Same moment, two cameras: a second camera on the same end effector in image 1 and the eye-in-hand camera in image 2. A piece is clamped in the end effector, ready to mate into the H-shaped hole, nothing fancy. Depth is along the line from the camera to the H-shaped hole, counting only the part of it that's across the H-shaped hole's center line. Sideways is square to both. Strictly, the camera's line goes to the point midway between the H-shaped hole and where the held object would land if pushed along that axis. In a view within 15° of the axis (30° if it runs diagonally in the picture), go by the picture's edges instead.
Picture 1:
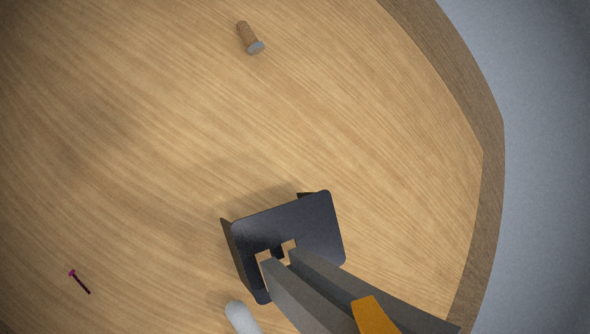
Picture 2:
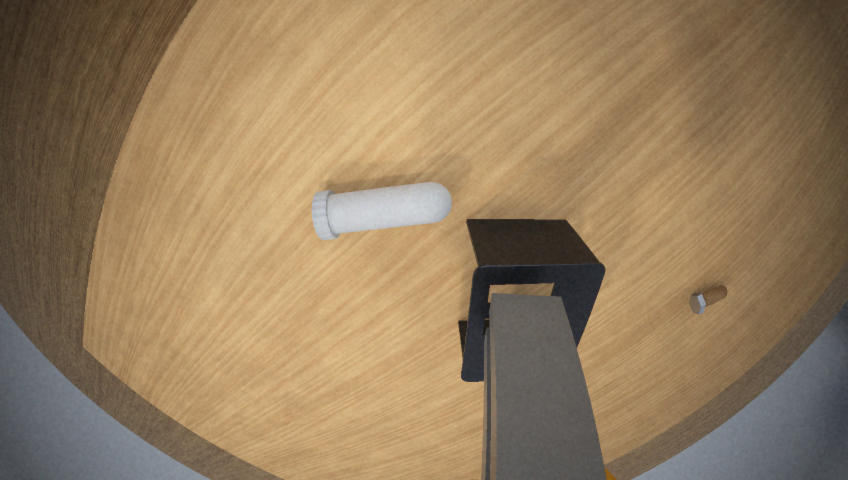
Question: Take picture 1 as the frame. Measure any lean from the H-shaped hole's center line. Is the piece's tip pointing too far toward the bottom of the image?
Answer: No

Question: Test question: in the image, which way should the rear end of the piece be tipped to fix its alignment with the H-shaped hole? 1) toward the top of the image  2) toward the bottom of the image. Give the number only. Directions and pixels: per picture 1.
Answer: 1

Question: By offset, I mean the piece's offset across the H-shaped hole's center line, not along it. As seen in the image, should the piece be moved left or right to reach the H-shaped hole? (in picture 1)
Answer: Right

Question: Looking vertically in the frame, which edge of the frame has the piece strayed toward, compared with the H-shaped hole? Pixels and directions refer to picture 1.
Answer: The bottom edge

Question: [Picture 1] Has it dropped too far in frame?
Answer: Yes

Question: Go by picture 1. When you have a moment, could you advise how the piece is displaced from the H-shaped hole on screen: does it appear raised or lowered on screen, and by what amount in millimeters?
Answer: Lowered, 2.2 mm
